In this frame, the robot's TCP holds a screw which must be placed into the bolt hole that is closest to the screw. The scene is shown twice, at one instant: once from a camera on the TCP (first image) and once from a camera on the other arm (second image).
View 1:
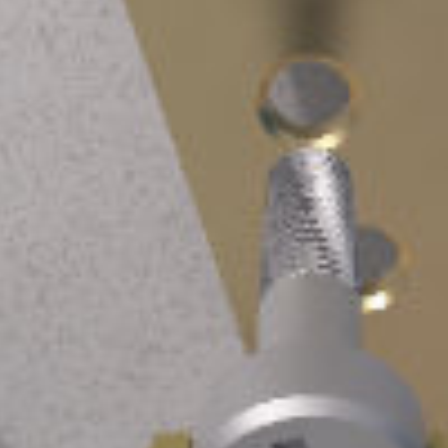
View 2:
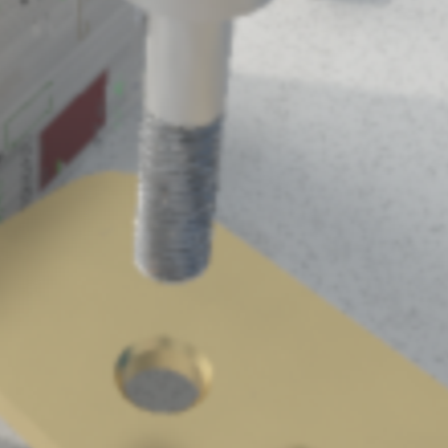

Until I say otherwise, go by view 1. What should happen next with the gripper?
It's lined up and straight, so guide it straight in.
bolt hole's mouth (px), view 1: [309, 104]
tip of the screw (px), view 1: [309, 184]
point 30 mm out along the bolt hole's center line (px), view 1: [309, 198]
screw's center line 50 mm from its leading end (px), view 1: [310, 422]
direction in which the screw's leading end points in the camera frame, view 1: [0.00, -0.32, 0.95]
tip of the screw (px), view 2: [171, 259]
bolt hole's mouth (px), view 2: [163, 374]
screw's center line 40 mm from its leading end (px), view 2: [189, 49]
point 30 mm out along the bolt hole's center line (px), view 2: [173, 242]
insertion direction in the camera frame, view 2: [-0.04, 0.83, 0.56]
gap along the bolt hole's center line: 26.3 mm
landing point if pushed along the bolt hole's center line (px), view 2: [162, 373]
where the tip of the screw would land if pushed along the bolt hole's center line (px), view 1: [309, 103]
